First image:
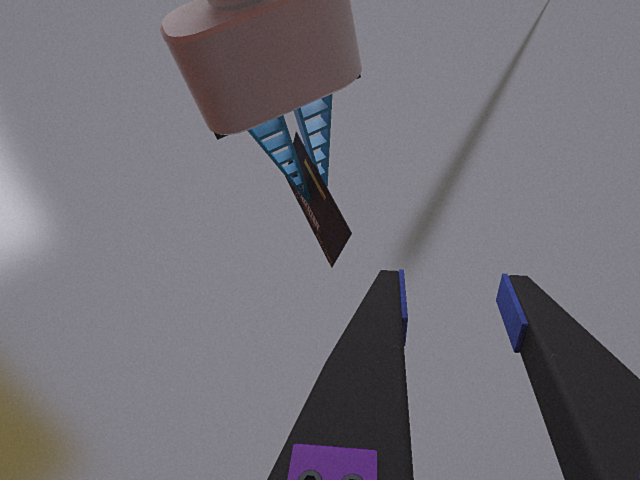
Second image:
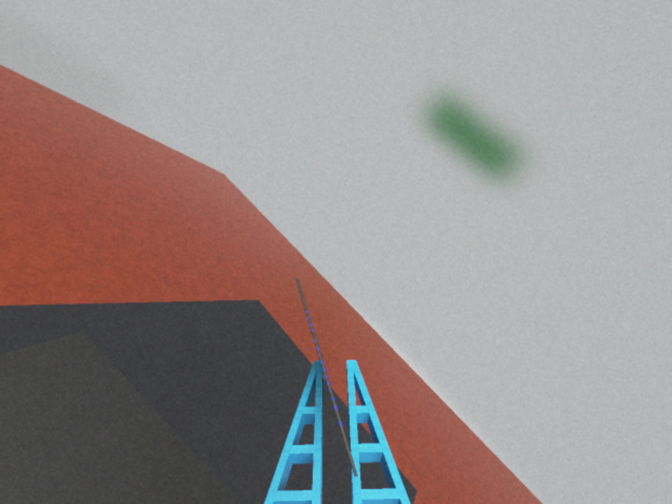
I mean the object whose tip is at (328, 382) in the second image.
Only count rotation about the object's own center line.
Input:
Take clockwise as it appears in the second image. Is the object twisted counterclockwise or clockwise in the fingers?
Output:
Counterclockwise
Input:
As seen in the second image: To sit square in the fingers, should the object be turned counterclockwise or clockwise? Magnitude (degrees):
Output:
17.5° clockwise
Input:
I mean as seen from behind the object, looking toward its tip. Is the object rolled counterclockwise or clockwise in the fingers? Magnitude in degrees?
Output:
17.5° counterclockwise
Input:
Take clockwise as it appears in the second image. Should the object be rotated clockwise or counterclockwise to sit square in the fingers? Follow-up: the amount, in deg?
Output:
17.5° clockwise
